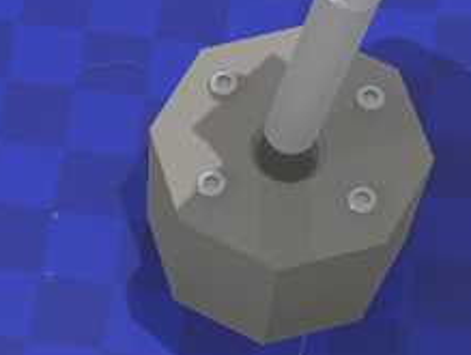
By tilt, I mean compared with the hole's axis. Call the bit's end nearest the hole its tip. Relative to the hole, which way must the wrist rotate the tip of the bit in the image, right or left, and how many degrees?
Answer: Right, 7 degrees

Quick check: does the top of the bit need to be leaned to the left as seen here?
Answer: Yes.

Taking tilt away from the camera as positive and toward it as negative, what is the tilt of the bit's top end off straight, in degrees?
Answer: -4°

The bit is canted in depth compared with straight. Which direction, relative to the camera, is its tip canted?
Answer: Away from the camera

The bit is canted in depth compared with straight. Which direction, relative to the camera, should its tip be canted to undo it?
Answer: Toward the camera
